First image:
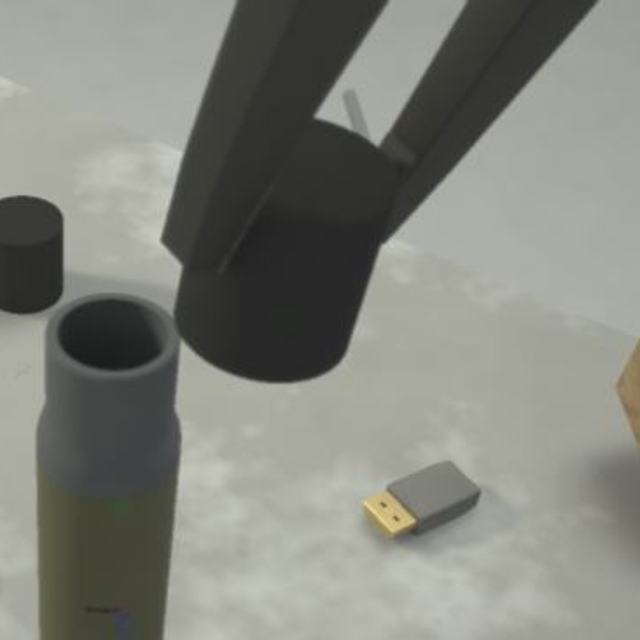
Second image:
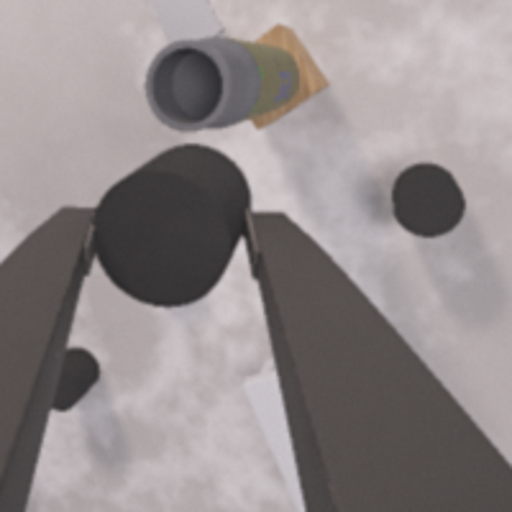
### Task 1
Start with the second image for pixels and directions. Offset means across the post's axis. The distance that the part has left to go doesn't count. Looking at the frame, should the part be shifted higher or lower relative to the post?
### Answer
Higher

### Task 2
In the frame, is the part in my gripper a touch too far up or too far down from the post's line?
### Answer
down

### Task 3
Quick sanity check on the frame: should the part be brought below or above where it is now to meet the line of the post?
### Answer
Above

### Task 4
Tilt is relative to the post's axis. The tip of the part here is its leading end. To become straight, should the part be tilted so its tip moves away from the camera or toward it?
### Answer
It should be tilted so its tip moves toward the camera.

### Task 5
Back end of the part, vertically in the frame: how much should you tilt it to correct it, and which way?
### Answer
4°, up
